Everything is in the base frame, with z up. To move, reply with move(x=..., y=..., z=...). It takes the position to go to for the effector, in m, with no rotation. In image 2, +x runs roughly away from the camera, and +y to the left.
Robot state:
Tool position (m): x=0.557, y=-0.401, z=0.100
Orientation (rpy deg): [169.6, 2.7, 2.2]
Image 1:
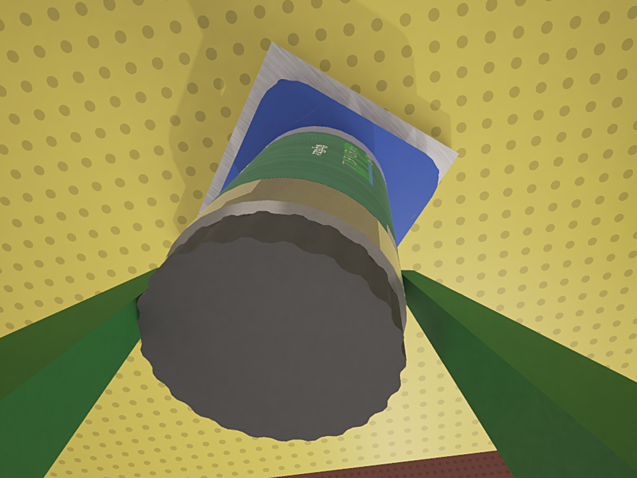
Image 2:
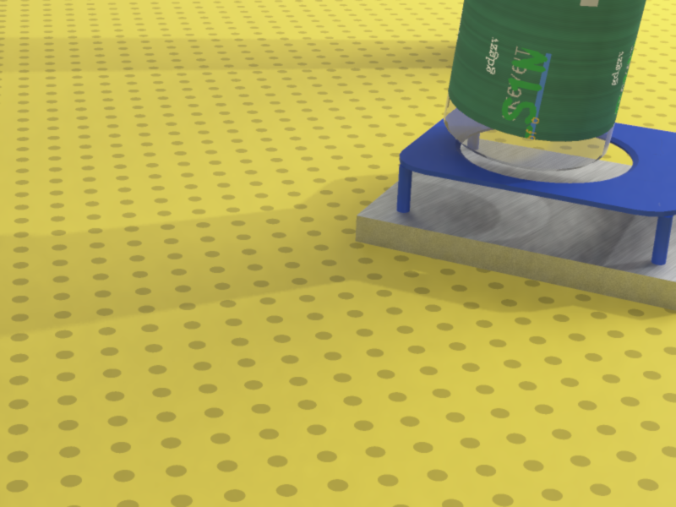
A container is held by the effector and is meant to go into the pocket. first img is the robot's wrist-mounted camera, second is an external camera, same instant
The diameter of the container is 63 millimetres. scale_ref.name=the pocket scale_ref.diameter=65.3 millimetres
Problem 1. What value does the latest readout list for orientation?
[169.6, 2.7, 2.2]
